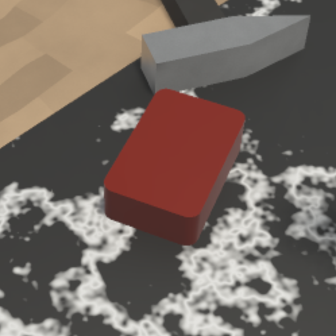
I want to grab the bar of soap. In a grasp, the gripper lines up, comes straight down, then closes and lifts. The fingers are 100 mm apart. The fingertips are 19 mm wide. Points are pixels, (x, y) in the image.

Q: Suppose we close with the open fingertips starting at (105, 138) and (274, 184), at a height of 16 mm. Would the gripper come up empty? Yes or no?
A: No
